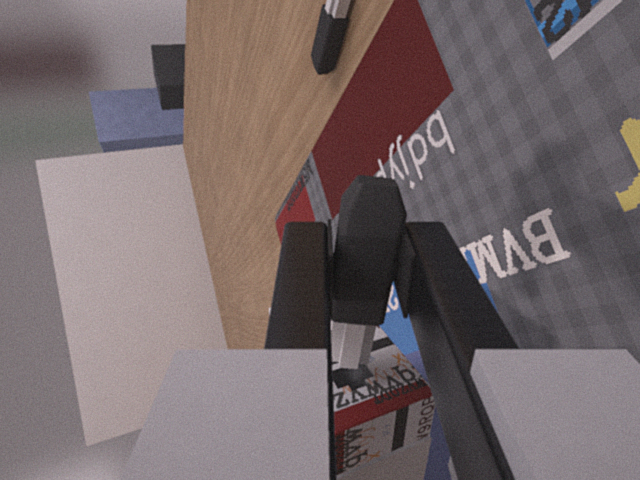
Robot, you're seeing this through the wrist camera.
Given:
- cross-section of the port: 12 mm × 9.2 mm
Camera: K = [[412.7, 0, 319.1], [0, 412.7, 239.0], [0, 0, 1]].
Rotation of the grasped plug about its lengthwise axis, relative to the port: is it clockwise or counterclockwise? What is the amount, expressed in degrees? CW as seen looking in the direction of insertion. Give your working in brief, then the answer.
Across its tip, its midline runs from x=326, y=353 to x=367, y=356
Matched to the port, that would run from x=328, y=359 to x=364, y=351
So it's rolled about 24° clockwise
Final answer: 24° clockwise
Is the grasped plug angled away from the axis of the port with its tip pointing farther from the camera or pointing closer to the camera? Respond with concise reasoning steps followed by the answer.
Tip at x=347, y=355
50 mm back along its center line: x=376, y=188
If it were straight, that would be at x=353, y=191
The difference has a component of 5.6 px farther from the camera
At about 1.6 px/mm, that's 5.6 / 1.6 = 3.5 mm
Its back end leans asin(3.5 / 50) = 4° that way, so its tip points closer to the camera
Final answer: Closer
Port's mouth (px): x=350, y=374
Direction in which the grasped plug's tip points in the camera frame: [-0.11, 0.90, 0.42]
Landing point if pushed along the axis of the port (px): x=346, y=375
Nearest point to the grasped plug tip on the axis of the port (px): x=351, y=353
